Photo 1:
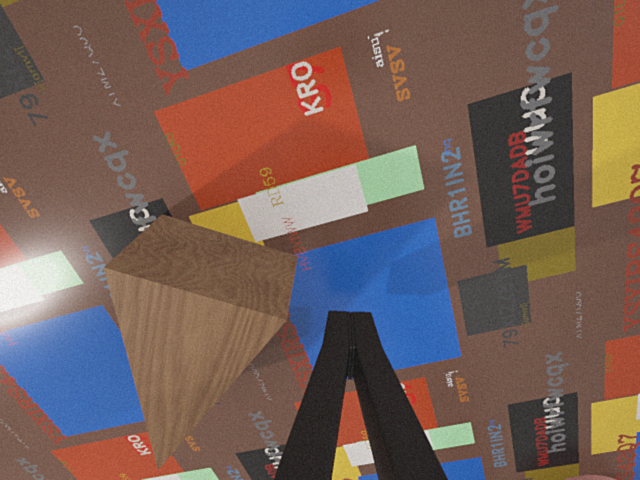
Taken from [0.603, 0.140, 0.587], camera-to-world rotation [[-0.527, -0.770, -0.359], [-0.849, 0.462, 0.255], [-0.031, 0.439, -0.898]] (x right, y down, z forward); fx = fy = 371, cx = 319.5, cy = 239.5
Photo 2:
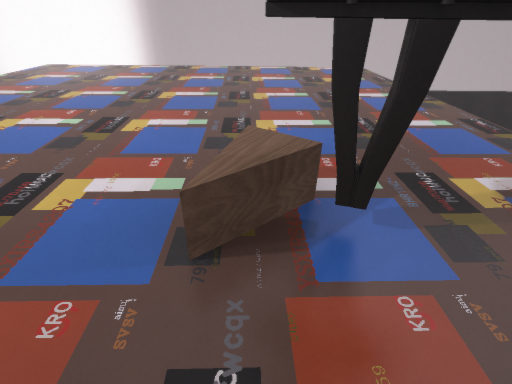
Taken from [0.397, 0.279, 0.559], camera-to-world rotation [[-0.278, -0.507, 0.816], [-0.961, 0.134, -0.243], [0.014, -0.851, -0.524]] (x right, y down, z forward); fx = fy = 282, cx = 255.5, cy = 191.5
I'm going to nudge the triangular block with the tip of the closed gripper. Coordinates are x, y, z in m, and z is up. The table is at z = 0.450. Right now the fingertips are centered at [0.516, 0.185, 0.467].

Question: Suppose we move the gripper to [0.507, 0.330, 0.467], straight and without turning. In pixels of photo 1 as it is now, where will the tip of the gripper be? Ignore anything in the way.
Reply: [111, 452]

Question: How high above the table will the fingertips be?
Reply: 0.017 m

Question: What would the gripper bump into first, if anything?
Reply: The triangular block
